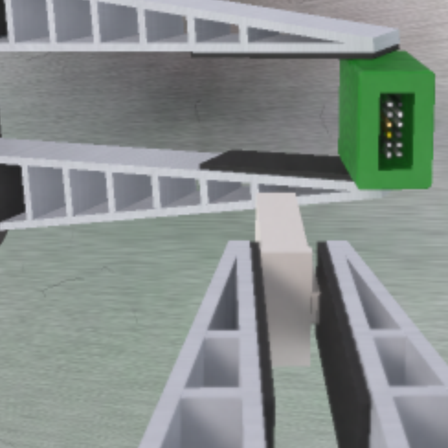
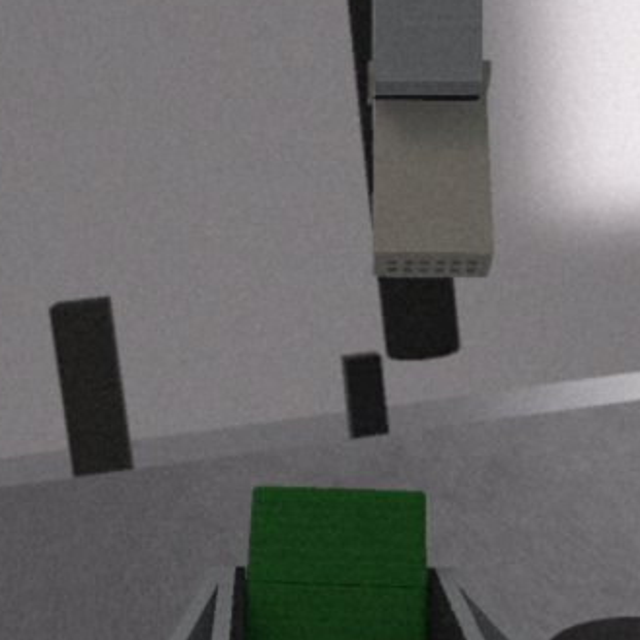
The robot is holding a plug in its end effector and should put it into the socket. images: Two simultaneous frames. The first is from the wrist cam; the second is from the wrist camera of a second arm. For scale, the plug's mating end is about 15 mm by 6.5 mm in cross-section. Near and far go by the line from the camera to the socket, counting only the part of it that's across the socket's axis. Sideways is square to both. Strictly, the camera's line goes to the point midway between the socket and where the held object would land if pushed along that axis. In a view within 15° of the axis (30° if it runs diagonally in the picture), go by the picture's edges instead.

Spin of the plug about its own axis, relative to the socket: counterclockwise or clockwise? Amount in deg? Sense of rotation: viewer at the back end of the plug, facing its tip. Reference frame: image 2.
Clockwise, 0.7°
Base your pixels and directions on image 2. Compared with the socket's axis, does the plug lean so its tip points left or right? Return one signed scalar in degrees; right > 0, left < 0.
0.5
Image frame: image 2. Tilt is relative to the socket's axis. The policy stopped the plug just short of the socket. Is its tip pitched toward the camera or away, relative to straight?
Its tip is pitched away from the camera.
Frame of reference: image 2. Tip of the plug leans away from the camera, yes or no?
Yes
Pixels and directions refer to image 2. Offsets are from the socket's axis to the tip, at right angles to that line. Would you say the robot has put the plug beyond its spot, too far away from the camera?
No
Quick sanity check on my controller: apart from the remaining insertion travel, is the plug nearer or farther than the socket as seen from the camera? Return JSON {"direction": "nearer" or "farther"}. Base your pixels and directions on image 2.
{"direction": "nearer"}
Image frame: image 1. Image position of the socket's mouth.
(396, 131)
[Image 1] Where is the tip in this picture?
(274, 235)
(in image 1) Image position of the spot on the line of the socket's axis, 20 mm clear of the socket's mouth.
(420, 160)
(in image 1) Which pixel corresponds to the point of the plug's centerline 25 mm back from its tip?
(283, 295)
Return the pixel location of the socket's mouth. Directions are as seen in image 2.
(339, 503)
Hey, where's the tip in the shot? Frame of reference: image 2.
(431, 266)
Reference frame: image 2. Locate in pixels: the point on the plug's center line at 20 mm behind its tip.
(429, 135)
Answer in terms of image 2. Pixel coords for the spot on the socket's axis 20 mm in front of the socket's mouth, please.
(342, 373)
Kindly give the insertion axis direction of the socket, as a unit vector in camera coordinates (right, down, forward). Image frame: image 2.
[-0.04, 0.90, -0.43]
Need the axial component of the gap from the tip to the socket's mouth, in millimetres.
24.0 mm
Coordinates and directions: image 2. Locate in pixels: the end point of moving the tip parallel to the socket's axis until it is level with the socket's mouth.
(434, 443)
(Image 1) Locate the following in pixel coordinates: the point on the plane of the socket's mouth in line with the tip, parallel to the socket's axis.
(263, 190)
